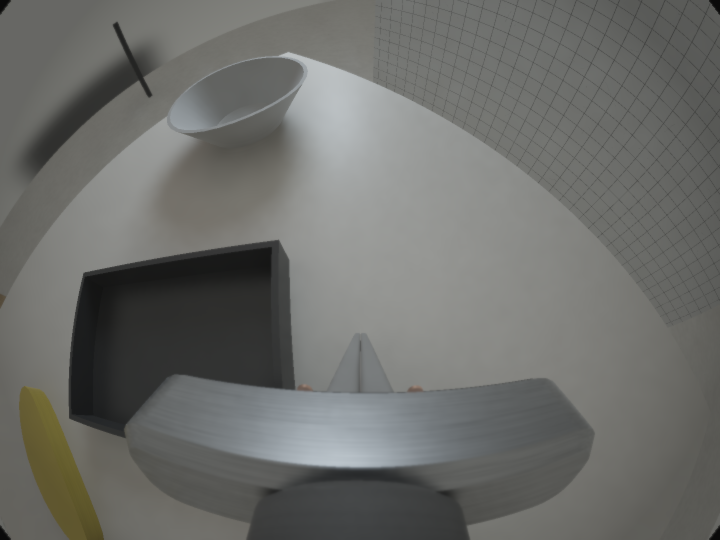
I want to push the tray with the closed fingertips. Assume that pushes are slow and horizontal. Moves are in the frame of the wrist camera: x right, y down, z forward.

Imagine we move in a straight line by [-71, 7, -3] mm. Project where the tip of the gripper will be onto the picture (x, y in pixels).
[231, 349]

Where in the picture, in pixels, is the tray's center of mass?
[161, 351]

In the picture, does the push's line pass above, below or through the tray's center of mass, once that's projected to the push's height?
Through it

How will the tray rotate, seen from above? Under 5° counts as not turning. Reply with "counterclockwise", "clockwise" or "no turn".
no turn

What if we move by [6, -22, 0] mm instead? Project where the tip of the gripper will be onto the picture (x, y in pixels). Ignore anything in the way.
[372, 297]

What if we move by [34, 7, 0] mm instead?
[424, 352]

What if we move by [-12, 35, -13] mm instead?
[336, 411]
